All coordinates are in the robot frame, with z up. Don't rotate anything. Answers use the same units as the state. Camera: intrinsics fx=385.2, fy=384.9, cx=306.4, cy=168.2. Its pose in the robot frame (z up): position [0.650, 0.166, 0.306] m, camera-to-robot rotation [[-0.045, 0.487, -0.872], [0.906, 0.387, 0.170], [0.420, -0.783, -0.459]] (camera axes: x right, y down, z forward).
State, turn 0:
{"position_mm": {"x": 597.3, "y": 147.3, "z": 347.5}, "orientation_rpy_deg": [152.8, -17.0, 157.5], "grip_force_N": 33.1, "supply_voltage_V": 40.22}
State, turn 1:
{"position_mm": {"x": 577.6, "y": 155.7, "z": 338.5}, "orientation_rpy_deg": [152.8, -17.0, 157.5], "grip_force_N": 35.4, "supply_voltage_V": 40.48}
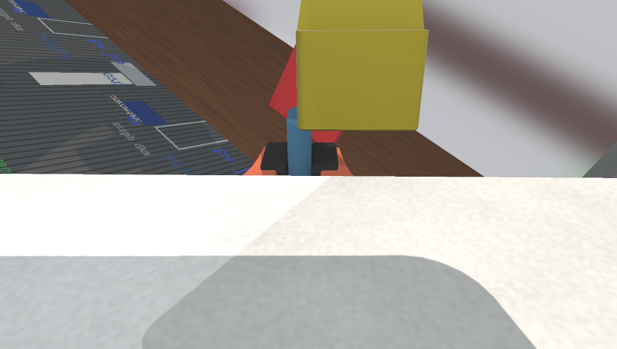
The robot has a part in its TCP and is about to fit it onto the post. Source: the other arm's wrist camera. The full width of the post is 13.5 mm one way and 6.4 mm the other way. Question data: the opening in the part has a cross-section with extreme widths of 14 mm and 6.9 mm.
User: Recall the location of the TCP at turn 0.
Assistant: {"x": 597.3, "y": 147.3, "z": 347.5}

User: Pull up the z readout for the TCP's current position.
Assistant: 338.5

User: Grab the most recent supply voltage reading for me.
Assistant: 40.48 V
